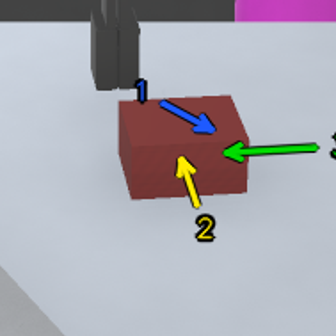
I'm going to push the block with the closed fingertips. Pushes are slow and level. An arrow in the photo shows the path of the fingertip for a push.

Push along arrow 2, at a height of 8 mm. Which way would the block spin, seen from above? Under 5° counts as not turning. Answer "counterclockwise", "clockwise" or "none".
none
